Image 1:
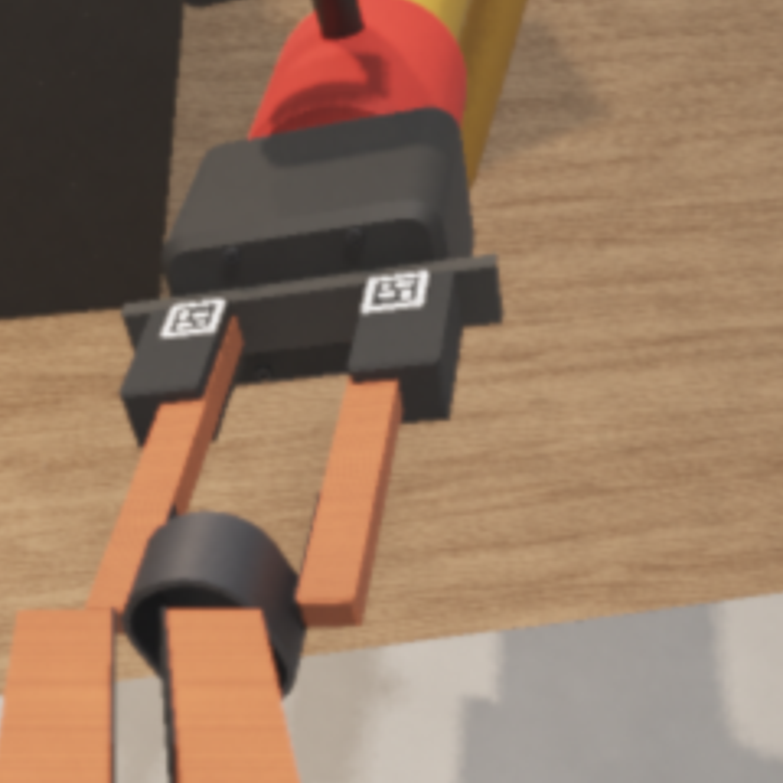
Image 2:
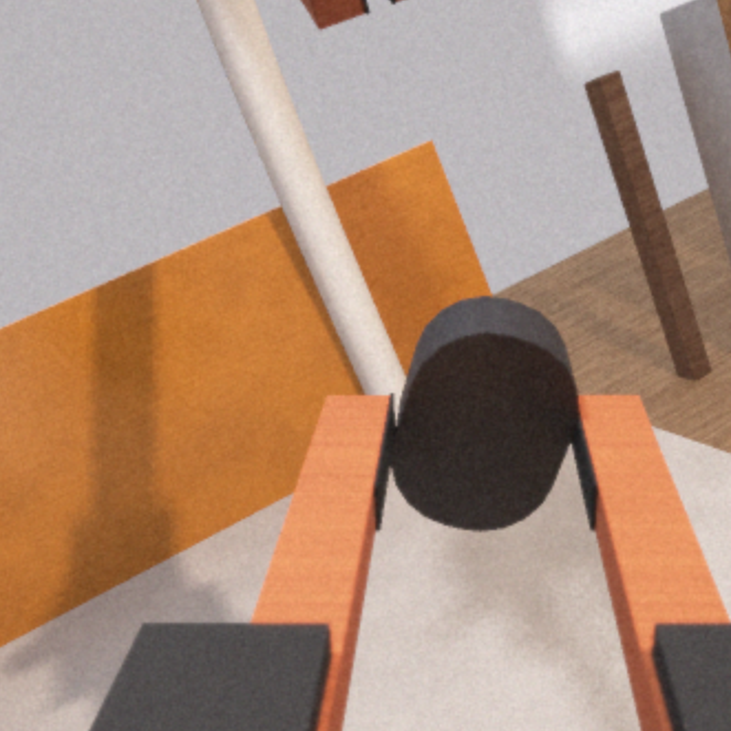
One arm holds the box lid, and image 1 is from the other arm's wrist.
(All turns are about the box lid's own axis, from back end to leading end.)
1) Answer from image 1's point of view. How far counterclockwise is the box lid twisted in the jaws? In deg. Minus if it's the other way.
17.0
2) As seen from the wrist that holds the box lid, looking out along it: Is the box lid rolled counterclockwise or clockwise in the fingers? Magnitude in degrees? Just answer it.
clockwise, 17.0°
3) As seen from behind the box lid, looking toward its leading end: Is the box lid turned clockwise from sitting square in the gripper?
yes
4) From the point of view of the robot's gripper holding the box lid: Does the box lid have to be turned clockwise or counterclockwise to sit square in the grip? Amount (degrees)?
counterclockwise, 17.0°
